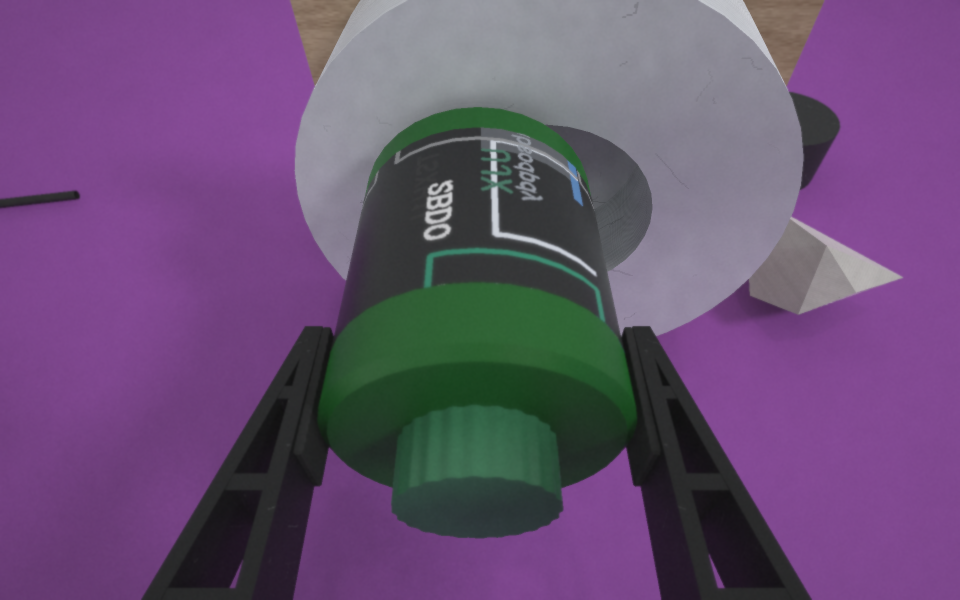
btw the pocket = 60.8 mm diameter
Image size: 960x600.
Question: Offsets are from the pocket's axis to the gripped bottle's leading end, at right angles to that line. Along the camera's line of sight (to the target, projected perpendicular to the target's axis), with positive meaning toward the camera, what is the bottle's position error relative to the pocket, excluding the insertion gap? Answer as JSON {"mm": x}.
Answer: {"mm": 7.8}

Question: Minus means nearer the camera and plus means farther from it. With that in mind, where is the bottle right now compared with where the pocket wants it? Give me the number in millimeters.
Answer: -7.8 mm

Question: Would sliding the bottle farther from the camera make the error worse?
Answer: No

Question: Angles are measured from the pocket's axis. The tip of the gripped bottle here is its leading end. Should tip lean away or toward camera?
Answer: toward

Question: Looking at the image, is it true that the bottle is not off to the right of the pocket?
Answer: Yes

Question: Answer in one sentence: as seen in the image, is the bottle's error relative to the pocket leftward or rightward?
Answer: Its error is leftward.

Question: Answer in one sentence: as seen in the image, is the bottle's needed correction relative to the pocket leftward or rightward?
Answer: Its needed correction is rightward.

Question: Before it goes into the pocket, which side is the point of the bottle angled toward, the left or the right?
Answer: It's angled toward the left.
